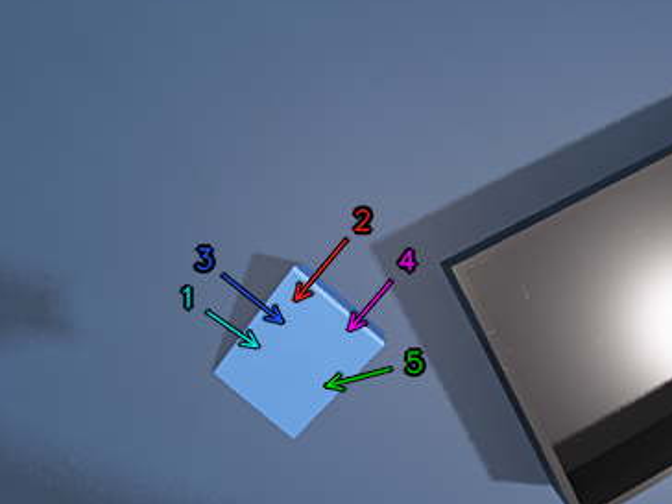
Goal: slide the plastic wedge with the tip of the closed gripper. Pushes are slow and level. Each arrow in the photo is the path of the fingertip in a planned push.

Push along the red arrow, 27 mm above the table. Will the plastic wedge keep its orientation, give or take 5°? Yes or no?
No
